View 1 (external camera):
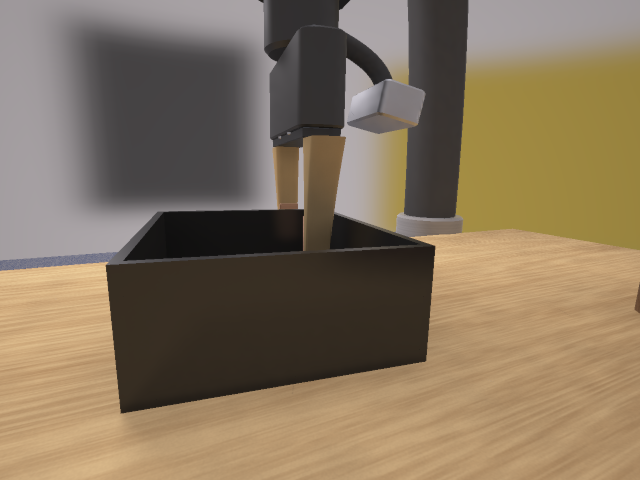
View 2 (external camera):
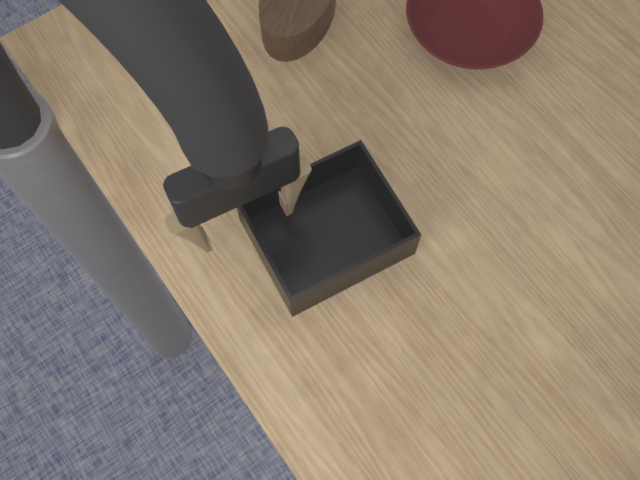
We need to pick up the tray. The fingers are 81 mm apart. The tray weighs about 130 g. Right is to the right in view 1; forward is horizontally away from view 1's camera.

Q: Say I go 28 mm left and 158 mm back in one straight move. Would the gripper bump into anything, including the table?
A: Yes
